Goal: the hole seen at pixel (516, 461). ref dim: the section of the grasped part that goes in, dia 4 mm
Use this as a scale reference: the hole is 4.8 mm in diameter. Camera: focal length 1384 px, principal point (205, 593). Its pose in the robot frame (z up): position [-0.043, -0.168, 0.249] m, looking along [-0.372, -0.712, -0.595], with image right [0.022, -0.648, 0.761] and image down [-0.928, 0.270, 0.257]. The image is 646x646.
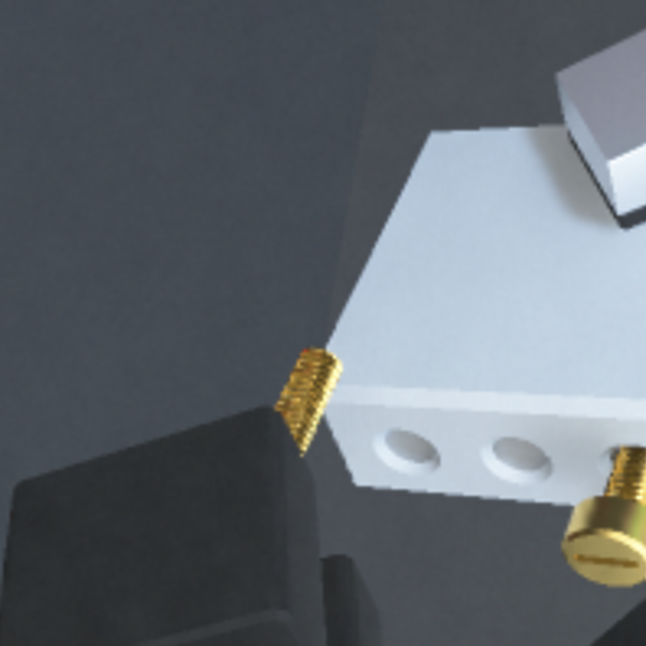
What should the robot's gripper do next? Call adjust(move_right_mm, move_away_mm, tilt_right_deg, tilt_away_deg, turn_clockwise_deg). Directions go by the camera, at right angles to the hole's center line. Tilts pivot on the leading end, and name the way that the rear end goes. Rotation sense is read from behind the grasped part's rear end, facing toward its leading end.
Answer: adjust(19.1, 3.8, 0, -4, 0)
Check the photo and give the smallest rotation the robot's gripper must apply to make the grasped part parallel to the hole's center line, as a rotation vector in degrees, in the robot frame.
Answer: [1, 2, -4]
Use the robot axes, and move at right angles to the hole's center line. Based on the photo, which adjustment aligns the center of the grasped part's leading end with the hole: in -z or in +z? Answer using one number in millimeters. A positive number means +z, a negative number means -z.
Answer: 14.4
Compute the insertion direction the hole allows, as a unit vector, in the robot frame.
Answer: [0.59, -0.79, -0.17]
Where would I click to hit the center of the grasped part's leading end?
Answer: (322, 360)
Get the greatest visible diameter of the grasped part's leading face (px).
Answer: 46 px
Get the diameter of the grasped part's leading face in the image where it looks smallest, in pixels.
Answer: 25 px
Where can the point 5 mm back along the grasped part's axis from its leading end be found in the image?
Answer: (301, 406)
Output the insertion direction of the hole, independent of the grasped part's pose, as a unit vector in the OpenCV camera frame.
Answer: [0.39, -0.81, 0.44]
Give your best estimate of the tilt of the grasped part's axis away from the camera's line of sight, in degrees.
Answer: 57°
